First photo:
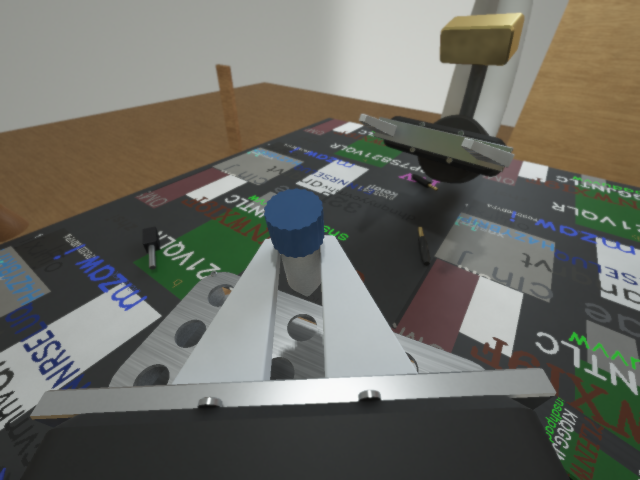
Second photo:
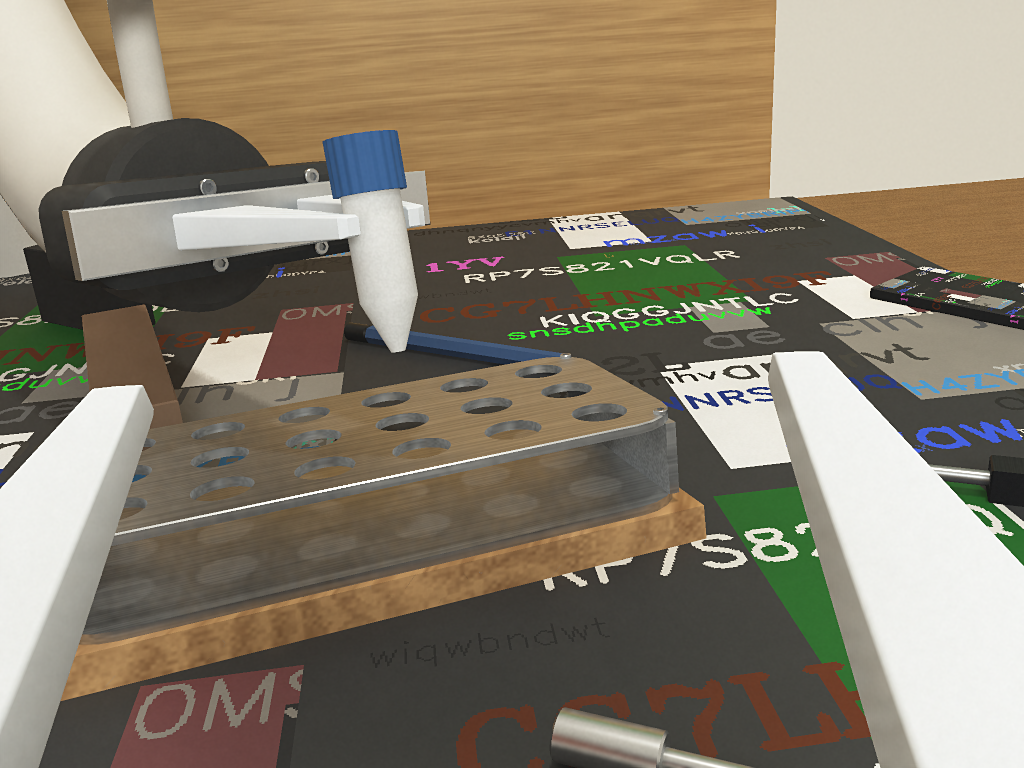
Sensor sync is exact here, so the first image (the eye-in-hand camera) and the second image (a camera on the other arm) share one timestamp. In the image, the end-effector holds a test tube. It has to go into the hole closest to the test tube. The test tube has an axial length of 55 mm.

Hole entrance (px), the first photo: [302, 327]
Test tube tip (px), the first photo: [307, 292]
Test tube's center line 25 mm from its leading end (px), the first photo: [302, 262]
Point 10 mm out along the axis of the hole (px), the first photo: [300, 317]
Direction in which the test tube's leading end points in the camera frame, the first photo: [0.05, 0.63, 0.77]
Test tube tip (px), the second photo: [398, 350]
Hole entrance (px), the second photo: [421, 448]
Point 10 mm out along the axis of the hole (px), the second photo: [417, 413]
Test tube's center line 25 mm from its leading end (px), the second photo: [381, 256]
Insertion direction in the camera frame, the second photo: [0.10, 0.96, 0.27]
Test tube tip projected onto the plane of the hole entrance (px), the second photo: [412, 453]
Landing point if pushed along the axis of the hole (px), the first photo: [310, 324]
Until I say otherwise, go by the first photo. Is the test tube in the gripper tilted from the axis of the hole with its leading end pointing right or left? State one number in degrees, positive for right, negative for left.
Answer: 2.5
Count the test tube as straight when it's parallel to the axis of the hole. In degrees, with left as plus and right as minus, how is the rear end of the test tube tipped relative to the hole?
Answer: +2.5°
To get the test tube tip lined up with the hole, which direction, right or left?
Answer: Left
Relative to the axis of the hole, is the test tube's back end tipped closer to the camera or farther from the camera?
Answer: Closer
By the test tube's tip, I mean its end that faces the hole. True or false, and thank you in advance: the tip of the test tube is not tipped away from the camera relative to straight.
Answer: False
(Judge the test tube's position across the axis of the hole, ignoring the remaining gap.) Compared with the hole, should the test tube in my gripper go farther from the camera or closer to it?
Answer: It should go closer to the camera.
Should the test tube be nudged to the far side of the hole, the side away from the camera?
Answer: No
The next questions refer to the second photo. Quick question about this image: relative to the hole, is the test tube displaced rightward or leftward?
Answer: It's displaced leftward.
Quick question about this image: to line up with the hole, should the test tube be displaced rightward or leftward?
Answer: It should be displaced rightward.
